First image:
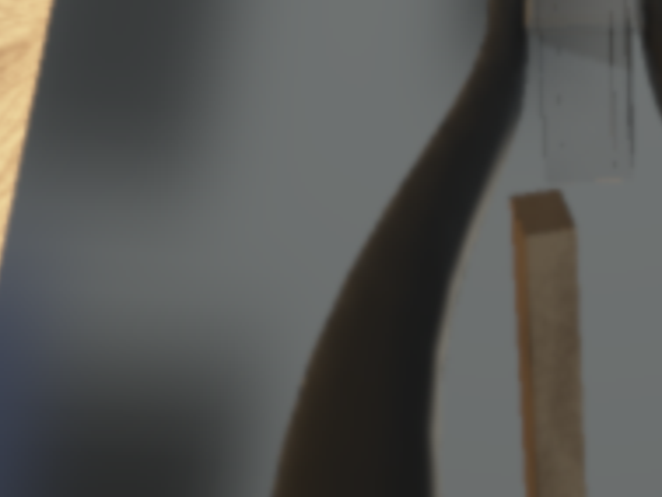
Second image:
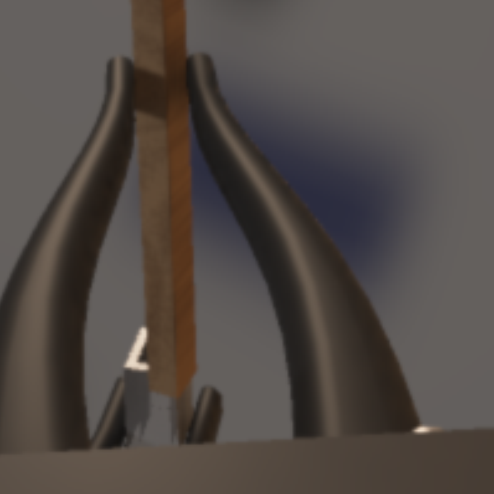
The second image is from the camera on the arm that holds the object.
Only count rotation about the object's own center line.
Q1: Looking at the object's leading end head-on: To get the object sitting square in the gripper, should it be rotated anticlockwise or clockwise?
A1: clockwise
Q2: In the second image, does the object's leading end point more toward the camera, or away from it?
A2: away
